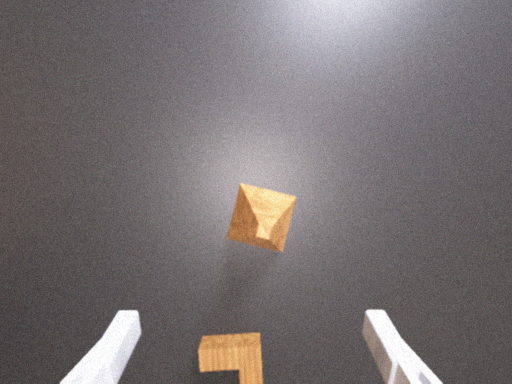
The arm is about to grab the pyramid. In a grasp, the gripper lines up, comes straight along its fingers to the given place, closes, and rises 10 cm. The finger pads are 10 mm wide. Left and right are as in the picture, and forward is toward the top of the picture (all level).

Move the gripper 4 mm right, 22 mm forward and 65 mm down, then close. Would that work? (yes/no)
yes

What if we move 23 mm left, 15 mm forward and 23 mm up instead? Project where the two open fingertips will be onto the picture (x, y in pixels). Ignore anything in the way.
(47, 315) and (325, 315)

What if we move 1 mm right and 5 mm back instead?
(142, 332) and (365, 332)

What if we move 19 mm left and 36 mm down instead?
(131, 288) and (304, 288)

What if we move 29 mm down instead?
(161, 294) and (342, 294)

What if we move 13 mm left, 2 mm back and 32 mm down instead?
(138, 296) and (317, 296)

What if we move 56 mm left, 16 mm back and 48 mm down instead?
(81, 306) and (242, 306)

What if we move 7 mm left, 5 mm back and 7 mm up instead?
(115, 342) and (352, 341)

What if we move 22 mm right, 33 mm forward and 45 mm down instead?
(206, 228) and (371, 229)
